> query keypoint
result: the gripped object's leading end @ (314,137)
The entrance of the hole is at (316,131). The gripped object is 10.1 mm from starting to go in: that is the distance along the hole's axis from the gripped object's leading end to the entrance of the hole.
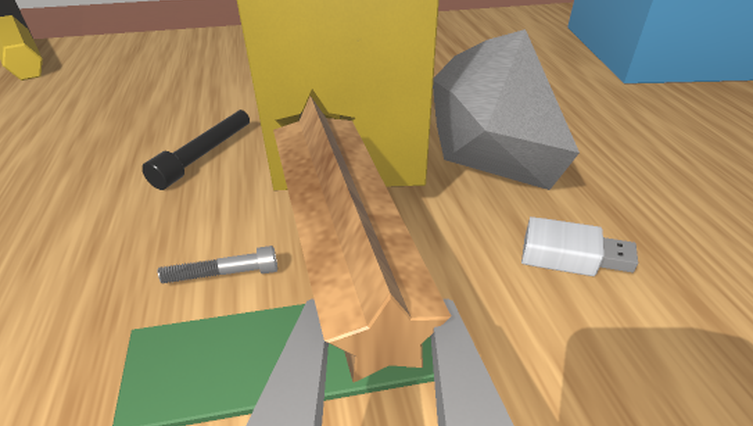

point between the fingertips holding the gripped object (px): (379,304)
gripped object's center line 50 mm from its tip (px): (344,220)
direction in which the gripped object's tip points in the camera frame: [-0.25, -0.71, 0.66]
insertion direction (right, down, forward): [-0.05, -0.73, 0.68]
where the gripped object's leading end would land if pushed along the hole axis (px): (315,124)
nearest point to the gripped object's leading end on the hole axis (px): (315,145)
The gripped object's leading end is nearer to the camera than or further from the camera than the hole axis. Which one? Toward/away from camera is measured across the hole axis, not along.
nearer
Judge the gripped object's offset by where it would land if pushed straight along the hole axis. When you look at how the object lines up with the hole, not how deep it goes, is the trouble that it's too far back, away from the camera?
No
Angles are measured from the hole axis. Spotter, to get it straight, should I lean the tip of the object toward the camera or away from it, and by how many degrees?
Toward the camera, 2.4°
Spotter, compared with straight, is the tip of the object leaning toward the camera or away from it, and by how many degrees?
Away from the camera, 2.4°
